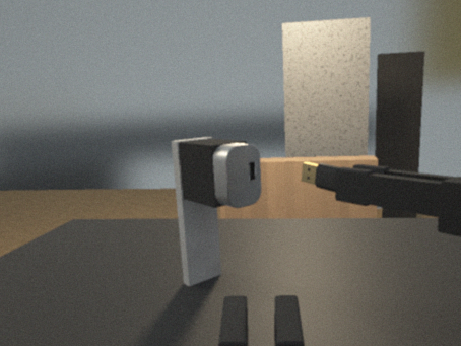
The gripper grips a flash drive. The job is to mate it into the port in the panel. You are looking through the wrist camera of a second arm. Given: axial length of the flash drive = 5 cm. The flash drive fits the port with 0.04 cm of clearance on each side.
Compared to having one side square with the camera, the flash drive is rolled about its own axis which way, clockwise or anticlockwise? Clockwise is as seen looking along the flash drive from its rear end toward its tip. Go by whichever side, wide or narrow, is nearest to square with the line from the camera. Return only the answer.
Anticlockwise
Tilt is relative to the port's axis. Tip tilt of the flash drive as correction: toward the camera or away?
As correction, the tip should be tilted 4° away from the camera.
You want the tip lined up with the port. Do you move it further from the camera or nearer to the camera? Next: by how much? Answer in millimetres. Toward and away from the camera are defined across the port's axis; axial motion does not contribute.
Nearer, 6.7 mm
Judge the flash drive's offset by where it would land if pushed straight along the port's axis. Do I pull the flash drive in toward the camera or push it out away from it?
Pull it in toward the camera, 6.7 mm.
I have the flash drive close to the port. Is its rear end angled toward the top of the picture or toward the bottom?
Bottom
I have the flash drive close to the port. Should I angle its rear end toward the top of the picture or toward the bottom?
Top
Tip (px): (303, 171)
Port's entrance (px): (252, 171)
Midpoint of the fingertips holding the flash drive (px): (347, 181)
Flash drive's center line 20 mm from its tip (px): (329, 177)
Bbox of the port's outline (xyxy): [248, 161, 255, 180]
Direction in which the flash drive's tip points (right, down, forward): [-0.70, -0.23, 0.68]
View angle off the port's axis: 41°
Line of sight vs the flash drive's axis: 53°
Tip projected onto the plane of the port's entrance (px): (260, 165)
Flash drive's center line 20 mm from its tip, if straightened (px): (328, 174)
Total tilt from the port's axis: 6°
